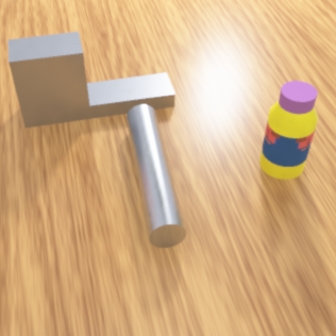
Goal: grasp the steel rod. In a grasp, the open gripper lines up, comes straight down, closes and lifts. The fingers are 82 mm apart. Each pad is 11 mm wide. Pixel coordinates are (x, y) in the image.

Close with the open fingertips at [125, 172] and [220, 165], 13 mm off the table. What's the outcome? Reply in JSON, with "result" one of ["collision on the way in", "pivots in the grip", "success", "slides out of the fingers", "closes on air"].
{"result": "success"}
